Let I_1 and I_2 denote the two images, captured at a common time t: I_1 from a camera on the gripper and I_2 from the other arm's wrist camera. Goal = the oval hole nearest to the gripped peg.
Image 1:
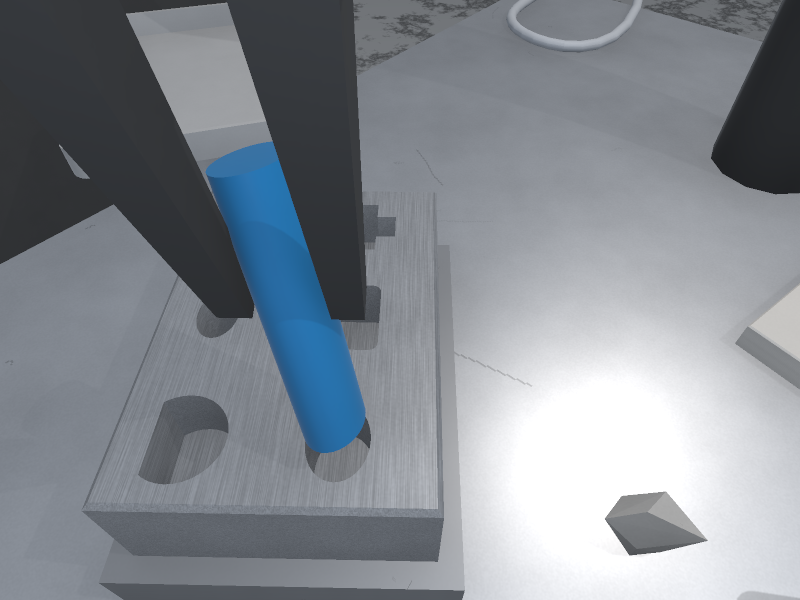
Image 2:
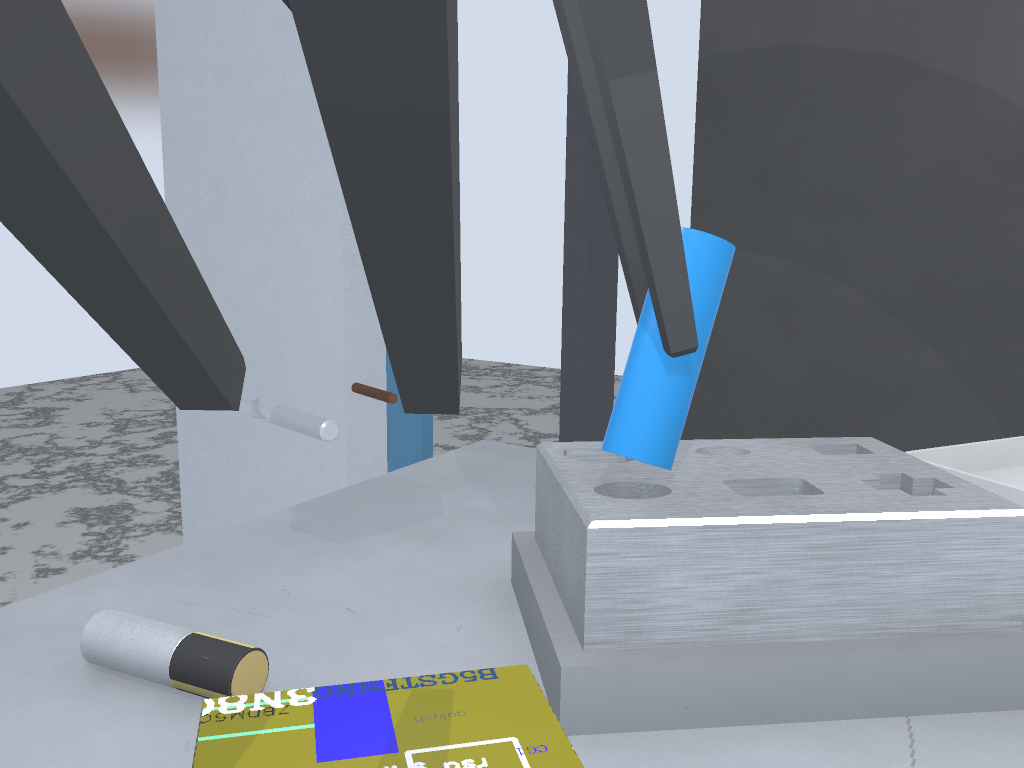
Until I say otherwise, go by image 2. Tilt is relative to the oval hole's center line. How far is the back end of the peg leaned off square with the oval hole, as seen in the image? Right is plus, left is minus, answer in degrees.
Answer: 14°

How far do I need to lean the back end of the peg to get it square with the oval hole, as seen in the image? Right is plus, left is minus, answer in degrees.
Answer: -14°

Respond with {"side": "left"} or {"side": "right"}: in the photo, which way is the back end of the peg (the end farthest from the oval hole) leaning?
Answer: {"side": "right"}

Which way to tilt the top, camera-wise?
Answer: Toward the camera.

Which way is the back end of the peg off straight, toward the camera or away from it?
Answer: Away from the camera, by 15°.

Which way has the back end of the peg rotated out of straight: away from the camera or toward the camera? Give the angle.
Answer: Away from the camera, 15°
